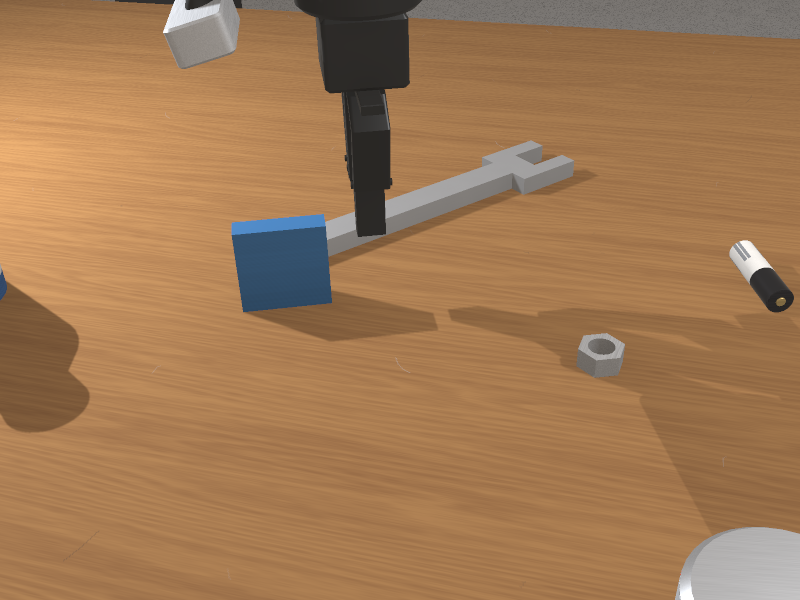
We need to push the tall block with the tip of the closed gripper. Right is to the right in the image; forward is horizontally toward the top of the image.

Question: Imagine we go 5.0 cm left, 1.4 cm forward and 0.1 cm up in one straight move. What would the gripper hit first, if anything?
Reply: The tall block
